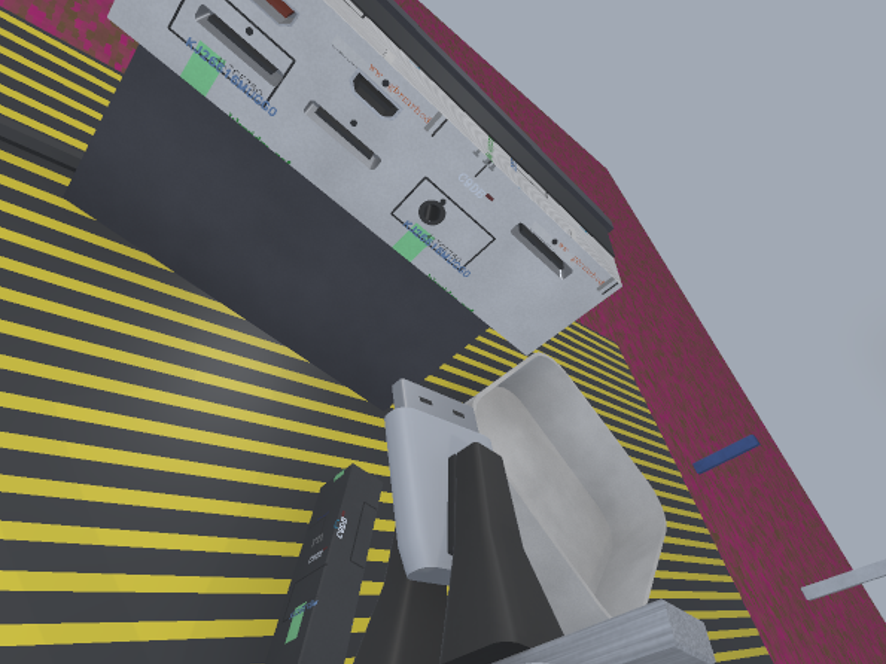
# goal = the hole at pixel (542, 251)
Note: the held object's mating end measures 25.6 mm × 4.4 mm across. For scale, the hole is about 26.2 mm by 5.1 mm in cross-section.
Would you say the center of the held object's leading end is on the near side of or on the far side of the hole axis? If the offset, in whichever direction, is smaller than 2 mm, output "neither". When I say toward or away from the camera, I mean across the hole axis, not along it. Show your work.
Leading end at (434, 397), hole at (542, 251)
Gap along the axis ≈ 63.2 mm
Pushed straight in, it lands at (449, 269)
Its miss has a component of 17.2 px to the far side
Scale that way ≈ 2.6 px/mm
Offset = 17.2 / 2.6 = 6.6 mm
Answer: Far side

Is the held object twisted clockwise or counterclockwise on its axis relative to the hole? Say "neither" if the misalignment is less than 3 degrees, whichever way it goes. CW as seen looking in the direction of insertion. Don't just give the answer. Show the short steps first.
Across its leading end, its midline runs from (428, 401) to (439, 392)
Matched to the hole, that would run from (428, 401) to (439, 392)
So it's rolled about 0°
Answer: neither

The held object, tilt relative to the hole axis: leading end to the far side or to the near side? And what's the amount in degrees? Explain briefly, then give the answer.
If it were straight, the held object would be seen about 44° from end-on
It's seen about 55° from end-on
Its back end leans 55 - 44 = 11° to the far side, so its leading end points to the near side
Answer: Near side, 11 degrees

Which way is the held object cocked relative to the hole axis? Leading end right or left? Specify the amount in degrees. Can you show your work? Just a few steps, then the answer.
Leading end at (434, 397)
20 mm back along its center line: (446, 466)
If it were straight, that would be at (426, 457)
The difference has a component of 18.2 px right
At about 4.27 px/mm, that's 18.2 / 4.27 = 4.3 mm
Its back end leans asin(4.3 / 20) = 12° that way, so its leading end points left
Answer: Left, 12 degrees

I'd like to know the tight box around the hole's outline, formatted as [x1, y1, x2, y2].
[509, 221, 574, 280]

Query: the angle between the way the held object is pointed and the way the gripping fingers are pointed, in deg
13 degrees

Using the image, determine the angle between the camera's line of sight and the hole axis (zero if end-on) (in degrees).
30 degrees

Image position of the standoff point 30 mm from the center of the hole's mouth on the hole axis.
(548, 303)

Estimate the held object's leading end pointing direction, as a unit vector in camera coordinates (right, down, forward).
[-0.15, -0.76, 0.64]

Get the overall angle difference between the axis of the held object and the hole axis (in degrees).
17 degrees
